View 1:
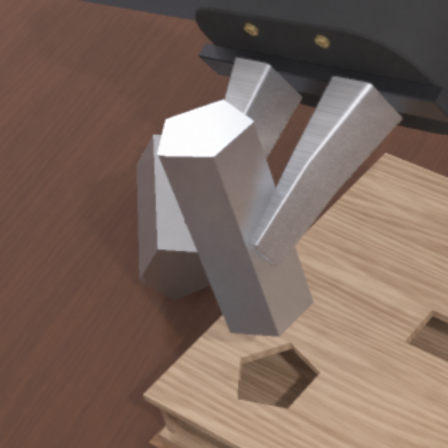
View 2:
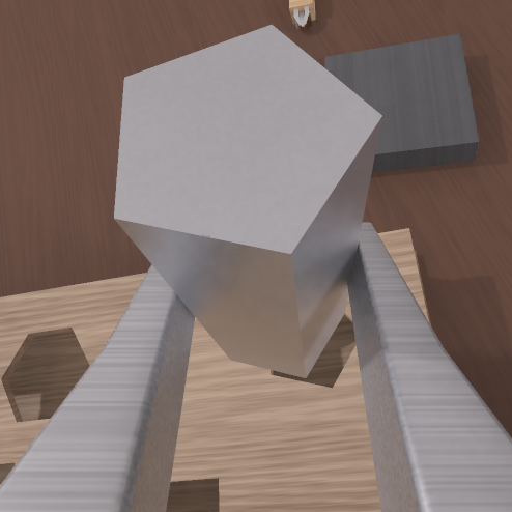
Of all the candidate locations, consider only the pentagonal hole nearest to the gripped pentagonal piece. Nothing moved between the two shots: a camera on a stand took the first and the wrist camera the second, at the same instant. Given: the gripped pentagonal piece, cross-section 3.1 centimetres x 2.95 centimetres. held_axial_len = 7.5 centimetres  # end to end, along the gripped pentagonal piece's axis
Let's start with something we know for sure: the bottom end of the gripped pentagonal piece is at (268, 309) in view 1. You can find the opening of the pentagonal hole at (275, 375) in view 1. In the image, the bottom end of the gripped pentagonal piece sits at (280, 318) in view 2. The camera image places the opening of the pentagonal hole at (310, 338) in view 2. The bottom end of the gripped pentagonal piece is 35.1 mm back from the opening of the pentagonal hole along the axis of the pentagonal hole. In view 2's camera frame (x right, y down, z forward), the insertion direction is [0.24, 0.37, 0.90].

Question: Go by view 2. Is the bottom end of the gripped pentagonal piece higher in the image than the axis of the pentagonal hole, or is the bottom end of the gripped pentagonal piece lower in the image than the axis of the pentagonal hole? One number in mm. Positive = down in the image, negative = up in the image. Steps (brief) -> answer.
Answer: Tip at (280, 318), pentagonal hole at (310, 338)
Gap along the axis ≈ 35.1 mm
Pushed straight in, it lands at (305, 347)
Its miss has a component of 9.0 px down in the image
Scale that way ≈ 3.09 px/mm
Offset = 9.0 / 3.09 = 2.9 mm
=> 2.9
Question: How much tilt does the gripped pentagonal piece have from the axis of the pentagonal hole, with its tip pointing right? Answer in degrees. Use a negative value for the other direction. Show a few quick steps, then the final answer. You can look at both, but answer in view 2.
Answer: Tip at (280, 318)
50 mm back along its center line: (259, 231)
If it were straight, that would be at (211, 235)
The difference has a component of 47.2 px right
At about 5.97 px/mm, that's 47.2 / 5.97 = 7.9 mm
Its top leans asin(7.9 / 50) = 9° that way, so its tip points left
=> -9
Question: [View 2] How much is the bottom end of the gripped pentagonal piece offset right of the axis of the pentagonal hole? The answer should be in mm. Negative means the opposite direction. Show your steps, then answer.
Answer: Tip at (280, 318), pentagonal hole at (310, 338)
Gap along the axis ≈ 35.1 mm
Pushed straight in, it lands at (305, 347)
Its miss has a component of 4.9 px left
Scale that way ≈ 3.09 px/mm
Offset = 4.9 / 3.09 = 1.6 mm
=> -1.6
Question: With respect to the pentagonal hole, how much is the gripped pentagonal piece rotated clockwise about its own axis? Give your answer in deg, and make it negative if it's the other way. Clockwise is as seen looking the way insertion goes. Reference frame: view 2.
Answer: 1
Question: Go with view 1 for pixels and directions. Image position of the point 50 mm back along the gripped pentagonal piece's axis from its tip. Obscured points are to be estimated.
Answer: (227, 195)
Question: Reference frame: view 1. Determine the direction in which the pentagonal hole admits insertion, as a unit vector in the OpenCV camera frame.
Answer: [0.06, 0.63, 0.77]
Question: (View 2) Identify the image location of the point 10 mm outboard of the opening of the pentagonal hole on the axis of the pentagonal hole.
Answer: (304, 330)
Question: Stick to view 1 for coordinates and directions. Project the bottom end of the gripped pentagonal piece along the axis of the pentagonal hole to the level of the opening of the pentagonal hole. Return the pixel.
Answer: (283, 372)
